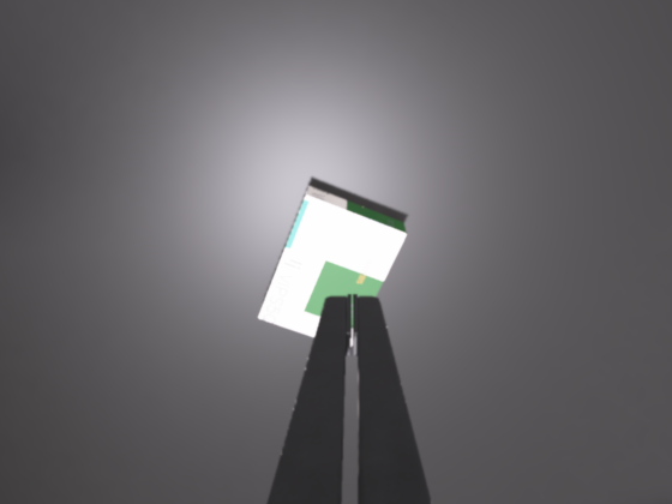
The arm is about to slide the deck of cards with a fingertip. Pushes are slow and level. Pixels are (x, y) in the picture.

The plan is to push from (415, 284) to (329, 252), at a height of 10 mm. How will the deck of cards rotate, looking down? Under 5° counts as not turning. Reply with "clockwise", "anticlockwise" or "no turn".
anticlockwise
